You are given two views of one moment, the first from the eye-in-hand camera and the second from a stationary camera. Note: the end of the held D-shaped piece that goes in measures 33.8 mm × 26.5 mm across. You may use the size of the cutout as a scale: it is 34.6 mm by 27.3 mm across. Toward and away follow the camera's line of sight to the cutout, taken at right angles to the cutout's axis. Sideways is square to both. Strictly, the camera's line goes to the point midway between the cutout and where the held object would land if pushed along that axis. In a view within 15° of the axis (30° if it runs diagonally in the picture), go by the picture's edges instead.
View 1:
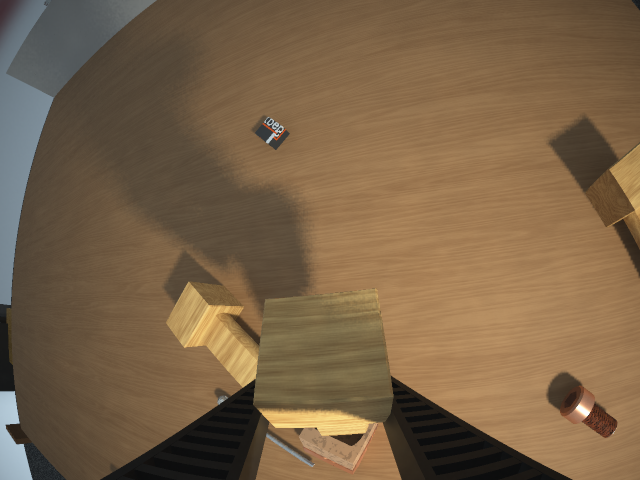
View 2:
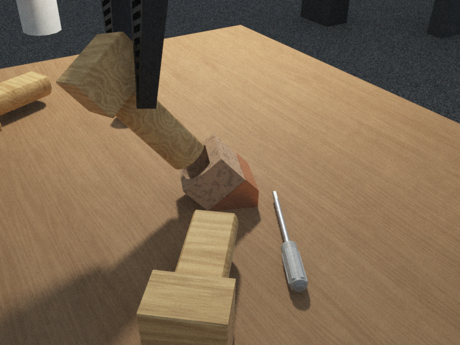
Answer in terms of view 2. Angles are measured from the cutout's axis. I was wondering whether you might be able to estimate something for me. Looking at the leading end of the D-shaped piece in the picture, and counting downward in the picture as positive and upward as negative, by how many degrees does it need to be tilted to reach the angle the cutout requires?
-3°
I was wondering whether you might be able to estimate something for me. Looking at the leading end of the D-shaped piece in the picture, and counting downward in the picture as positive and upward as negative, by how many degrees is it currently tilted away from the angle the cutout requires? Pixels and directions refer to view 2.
+3°
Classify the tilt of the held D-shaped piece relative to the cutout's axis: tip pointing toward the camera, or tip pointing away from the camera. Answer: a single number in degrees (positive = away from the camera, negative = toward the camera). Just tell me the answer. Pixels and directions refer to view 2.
3
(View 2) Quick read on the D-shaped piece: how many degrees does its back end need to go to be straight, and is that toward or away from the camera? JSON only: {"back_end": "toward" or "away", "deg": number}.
{"back_end": "away", "deg": 3}
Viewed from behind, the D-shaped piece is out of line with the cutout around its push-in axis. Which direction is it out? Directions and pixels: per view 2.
Counterclockwise
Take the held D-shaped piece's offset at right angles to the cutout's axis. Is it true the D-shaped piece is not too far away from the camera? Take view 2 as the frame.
No
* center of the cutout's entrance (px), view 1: (339, 425)
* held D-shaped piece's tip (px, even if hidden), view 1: (343, 421)
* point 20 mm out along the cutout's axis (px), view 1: (339, 416)
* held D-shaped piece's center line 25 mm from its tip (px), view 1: (339, 410)
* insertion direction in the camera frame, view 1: [0.09, 0.77, 0.63]
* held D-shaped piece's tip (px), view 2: (189, 153)
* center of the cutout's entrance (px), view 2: (198, 161)
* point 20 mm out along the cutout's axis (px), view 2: (181, 146)
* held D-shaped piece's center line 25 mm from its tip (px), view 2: (168, 134)
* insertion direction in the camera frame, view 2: [0.65, 0.56, 0.52]
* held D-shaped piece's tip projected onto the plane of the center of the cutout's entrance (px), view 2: (197, 160)
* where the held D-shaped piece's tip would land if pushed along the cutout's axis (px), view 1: (343, 425)
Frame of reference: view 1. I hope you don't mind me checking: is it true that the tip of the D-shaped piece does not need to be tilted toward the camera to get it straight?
No
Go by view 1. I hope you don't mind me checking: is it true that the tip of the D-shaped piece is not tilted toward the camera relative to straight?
Yes
